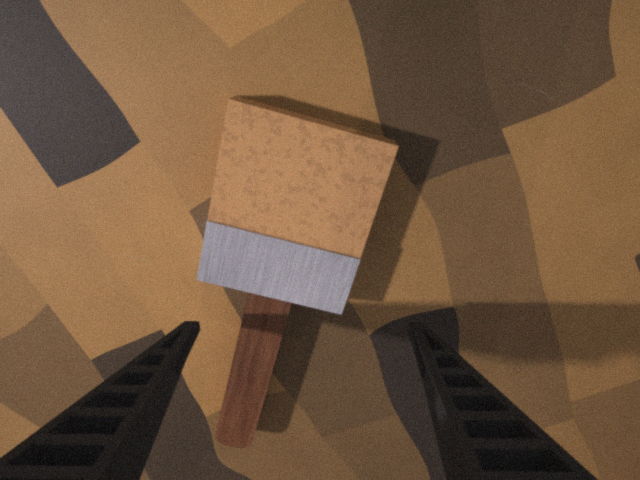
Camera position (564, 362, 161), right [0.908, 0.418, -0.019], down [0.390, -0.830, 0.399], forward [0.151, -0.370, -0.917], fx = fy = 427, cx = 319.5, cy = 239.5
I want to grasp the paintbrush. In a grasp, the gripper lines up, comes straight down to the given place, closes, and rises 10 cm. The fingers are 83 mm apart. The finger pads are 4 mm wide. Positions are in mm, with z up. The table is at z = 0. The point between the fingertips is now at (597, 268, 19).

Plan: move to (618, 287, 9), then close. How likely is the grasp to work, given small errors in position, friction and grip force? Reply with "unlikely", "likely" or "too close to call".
unlikely
